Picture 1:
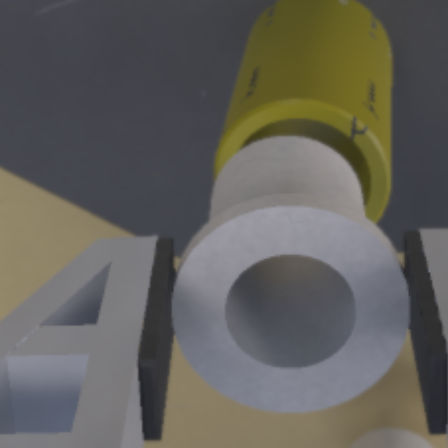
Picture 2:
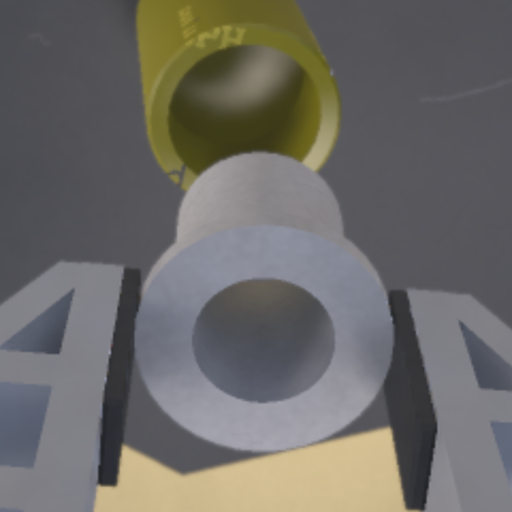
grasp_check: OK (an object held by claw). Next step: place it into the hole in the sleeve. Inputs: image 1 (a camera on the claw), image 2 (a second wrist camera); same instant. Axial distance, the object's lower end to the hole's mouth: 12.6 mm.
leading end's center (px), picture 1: x=286, y=204
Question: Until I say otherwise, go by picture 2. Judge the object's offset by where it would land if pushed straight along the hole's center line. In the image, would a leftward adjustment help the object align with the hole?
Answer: No
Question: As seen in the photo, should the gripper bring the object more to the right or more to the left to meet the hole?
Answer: It should bring it more to the right.
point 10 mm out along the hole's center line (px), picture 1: x=293, y=234
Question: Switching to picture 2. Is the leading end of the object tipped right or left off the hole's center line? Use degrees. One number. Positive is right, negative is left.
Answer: +7
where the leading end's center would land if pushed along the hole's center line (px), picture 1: x=297, y=138
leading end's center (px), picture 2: x=259, y=227
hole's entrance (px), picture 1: x=301, y=180
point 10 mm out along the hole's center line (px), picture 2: x=257, y=161
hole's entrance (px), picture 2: x=245, y=117
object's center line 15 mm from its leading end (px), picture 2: x=263, y=325
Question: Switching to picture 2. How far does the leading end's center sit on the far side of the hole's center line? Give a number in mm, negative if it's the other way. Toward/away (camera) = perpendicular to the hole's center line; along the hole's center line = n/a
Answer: +4.9
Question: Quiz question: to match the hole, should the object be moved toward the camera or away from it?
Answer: Toward it
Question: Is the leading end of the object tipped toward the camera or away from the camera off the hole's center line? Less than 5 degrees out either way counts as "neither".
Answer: neither
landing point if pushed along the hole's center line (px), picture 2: x=243, y=166
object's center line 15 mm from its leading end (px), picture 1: x=290, y=297
